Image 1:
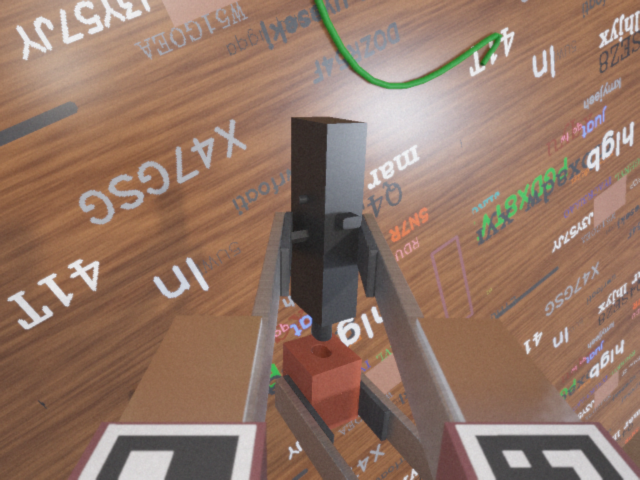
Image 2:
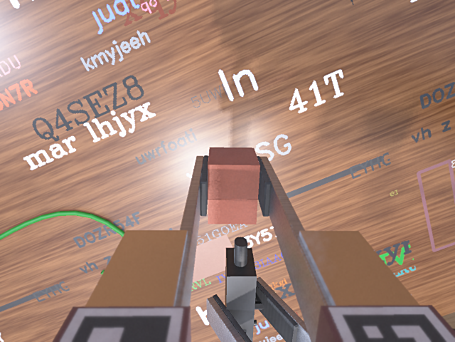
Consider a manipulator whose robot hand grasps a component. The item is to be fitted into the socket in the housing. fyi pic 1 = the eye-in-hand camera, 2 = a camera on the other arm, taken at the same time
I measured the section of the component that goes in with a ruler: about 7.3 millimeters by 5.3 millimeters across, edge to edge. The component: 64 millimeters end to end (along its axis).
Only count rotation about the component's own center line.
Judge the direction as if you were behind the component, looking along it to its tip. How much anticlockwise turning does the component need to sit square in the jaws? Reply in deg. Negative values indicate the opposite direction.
-29
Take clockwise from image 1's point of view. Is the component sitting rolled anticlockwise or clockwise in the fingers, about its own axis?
anticlockwise
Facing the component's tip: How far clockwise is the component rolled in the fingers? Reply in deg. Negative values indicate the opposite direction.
+29
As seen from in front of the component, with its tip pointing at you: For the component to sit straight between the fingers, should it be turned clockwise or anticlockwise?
anticlockwise
